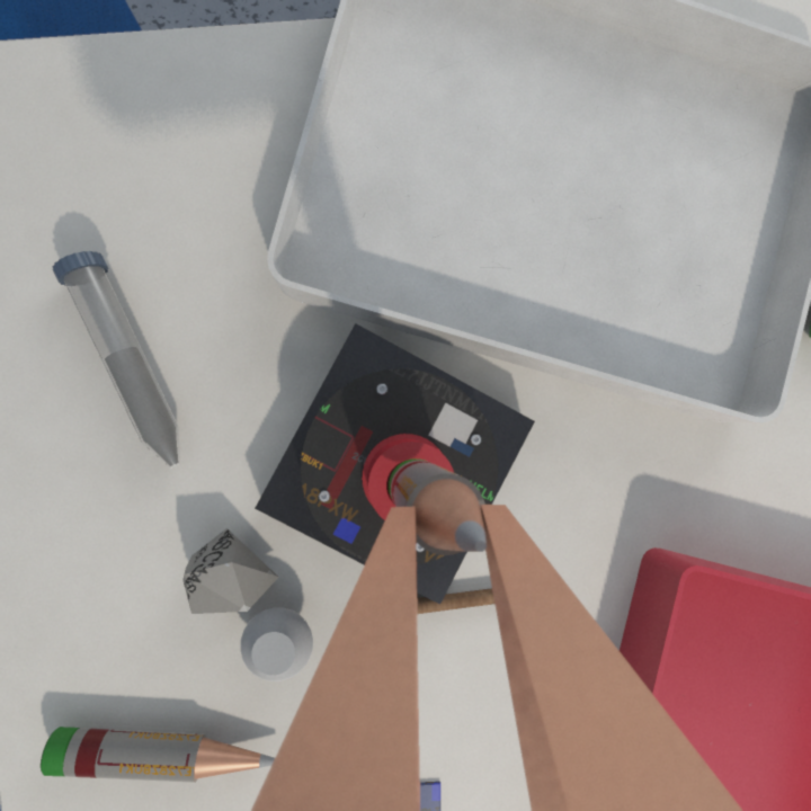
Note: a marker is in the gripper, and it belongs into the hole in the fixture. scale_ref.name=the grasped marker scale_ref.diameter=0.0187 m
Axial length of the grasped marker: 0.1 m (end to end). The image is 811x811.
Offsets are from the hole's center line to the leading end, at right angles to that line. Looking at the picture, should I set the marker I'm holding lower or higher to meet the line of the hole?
lower
